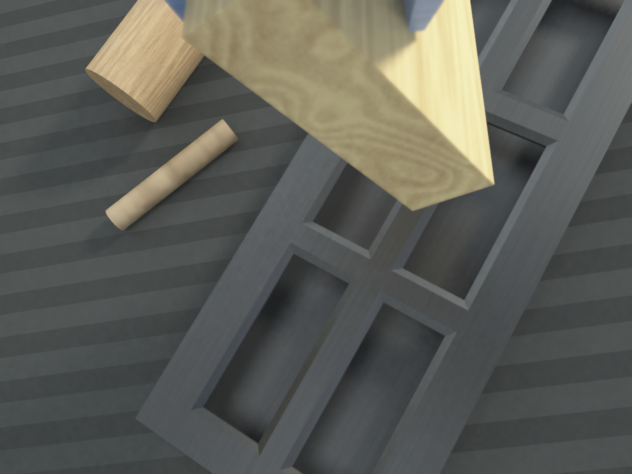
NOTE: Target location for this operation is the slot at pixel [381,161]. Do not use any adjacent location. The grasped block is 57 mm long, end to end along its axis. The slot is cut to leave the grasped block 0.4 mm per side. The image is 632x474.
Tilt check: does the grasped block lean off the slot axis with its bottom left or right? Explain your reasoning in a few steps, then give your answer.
Bottom at (442, 100)
30 mm back along its center line: (356, 6)
If it were straight, that would be at (444, 2)
The difference has a component of 88.1 px left
At about 6.48 px/mm, that's 88.1 / 6.48 = 13.6 mm
Its rear end leans asin(13.6 / 30) = 27° that way, so its bottom points right
=> right

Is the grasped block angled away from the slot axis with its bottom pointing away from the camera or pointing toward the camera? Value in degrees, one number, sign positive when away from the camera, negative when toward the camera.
-10

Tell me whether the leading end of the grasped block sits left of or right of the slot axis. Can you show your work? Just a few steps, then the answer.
Bottom at (442, 100), slot at (381, 161)
Gap along the axis ≈ 39.0 mm
Pushed straight in, it lands at (440, 173)
Its miss has a component of 57.9 px right
Scale that way ≈ 3.85 px/mm
Offset = 57.9 / 3.85 = 15.0 mm
=> right

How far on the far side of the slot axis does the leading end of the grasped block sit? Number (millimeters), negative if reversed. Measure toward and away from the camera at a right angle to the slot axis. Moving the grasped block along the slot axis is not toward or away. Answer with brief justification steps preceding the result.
Bottom at (442, 100), slot at (381, 161)
Gap along the axis ≈ 39.0 mm
Pushed straight in, it lands at (440, 173)
Its miss has a component of 18.6 px toward the camera
Scale that way ≈ 3.52 px/mm
Offset = 18.6 / 3.52 = 5.3 mm
=> -5.3

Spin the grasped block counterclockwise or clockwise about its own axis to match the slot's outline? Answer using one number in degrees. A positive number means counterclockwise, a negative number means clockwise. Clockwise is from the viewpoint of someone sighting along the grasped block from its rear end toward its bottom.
-34

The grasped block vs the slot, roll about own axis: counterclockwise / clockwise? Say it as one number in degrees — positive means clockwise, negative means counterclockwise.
-34

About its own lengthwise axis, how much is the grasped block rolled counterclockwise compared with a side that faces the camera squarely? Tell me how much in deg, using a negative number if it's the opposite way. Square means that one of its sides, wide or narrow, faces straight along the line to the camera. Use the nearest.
-28
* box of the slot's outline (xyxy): [311, 80, 450, 249]
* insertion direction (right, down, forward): [0.19, 0.27, 0.94]
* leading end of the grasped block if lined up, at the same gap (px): (365, 87)
